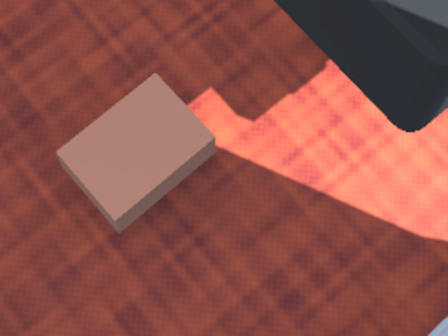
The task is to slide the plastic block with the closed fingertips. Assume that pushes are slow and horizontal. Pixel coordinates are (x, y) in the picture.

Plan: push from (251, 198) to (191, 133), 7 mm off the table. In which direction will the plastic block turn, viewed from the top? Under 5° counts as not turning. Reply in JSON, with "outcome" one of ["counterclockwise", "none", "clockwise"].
{"outcome": "counterclockwise"}
